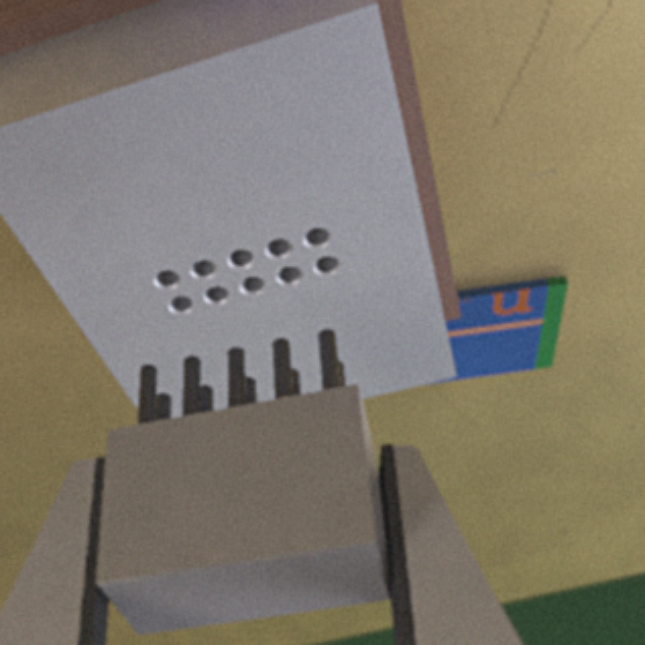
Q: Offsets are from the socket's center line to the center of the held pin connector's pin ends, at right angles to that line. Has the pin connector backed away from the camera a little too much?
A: No

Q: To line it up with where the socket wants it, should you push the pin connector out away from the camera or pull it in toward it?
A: Push out

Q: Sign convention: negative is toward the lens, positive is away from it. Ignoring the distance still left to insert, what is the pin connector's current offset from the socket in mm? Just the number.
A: -7

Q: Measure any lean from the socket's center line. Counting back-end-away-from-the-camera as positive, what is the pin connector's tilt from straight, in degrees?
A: -3 degrees

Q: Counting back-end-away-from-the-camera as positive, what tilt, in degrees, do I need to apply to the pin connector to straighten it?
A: 3 degrees

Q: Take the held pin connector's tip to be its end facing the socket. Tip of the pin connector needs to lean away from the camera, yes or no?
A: No

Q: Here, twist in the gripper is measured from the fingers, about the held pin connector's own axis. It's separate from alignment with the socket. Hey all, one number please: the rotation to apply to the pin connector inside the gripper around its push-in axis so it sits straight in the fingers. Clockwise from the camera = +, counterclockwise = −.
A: 11°

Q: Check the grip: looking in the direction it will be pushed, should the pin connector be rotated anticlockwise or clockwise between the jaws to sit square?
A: It should be rotated clockwise between the jaws.

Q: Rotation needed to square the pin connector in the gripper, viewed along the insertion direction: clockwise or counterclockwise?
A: Clockwise

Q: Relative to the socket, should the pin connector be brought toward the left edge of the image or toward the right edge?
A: It should be brought toward the right edge.

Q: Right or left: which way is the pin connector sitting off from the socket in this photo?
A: left

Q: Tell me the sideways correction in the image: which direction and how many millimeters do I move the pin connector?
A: Right, 1 mm

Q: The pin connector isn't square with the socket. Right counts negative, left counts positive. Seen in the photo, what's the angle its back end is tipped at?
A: 2°

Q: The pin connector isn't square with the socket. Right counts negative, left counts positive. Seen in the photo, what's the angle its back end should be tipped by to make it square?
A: -2°

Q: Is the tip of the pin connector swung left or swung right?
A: It's swung right.

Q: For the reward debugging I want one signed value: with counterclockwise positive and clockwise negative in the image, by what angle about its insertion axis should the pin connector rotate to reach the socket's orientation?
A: 3°

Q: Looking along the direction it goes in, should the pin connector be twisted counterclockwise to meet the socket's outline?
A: Yes.

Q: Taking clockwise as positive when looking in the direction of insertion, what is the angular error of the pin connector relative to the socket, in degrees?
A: 3°
